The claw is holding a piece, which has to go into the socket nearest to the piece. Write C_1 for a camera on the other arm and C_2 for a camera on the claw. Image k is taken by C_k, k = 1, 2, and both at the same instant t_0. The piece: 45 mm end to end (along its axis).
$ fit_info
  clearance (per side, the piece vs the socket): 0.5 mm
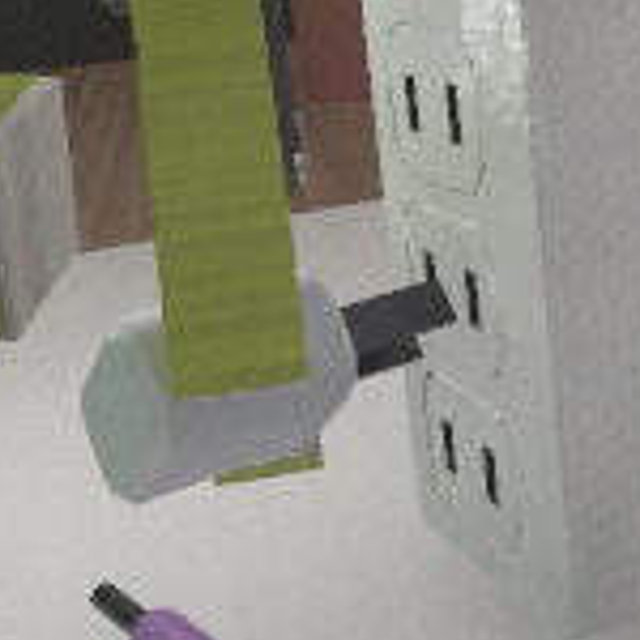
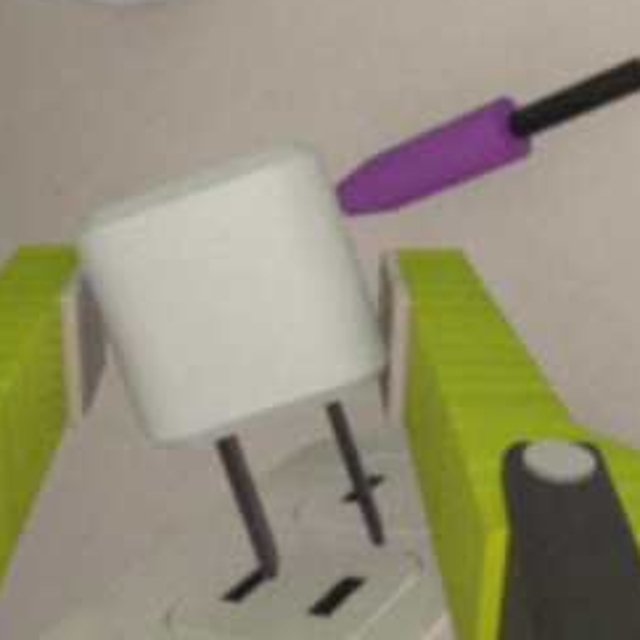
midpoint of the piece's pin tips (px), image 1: (430, 319)
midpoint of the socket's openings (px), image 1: (451, 289)
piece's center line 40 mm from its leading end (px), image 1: (152, 406)
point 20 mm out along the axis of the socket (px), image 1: (312, 323)
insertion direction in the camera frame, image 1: [0.87, -0.17, 0.47]
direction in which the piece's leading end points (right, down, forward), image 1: [0.81, -0.19, 0.55]
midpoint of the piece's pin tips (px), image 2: (325, 553)
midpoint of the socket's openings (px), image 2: (291, 589)
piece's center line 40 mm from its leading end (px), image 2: (208, 221)
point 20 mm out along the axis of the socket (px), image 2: (246, 424)
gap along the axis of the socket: 0.0024 m
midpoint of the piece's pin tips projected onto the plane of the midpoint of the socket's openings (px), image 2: (331, 572)
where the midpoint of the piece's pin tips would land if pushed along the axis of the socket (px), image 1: (446, 315)

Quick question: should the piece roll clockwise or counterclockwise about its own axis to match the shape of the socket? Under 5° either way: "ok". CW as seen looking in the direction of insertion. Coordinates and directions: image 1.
clockwise

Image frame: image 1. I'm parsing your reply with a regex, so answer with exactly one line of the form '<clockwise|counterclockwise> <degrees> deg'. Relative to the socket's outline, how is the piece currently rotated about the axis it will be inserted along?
counterclockwise 37 deg

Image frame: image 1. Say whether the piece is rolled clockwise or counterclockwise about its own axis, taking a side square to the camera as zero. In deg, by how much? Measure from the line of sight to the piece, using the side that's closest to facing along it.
counterclockwise, 16°

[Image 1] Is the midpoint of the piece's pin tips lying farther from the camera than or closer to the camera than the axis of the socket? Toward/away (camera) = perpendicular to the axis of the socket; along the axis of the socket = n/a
farther

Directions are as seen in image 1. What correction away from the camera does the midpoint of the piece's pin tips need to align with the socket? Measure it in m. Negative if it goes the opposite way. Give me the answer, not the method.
-0.0038

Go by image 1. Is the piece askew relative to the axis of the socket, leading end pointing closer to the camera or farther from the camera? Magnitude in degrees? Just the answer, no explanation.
farther, 6°

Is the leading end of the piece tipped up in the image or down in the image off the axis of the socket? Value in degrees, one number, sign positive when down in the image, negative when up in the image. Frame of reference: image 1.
-3

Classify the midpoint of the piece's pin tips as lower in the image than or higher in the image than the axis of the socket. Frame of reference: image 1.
lower

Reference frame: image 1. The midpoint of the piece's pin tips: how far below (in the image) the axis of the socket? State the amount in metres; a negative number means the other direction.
0.0032

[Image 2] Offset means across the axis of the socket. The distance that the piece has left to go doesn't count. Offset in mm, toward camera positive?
-1.4 mm

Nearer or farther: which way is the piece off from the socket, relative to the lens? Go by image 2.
Farther

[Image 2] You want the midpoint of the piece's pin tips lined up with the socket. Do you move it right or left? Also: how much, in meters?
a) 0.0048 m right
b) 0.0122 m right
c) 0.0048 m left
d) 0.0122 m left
c

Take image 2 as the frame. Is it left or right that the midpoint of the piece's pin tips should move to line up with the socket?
left

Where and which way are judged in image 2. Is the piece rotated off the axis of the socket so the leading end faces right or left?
right

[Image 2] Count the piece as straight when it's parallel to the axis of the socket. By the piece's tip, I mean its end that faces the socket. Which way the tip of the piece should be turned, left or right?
It should be turned to the left.
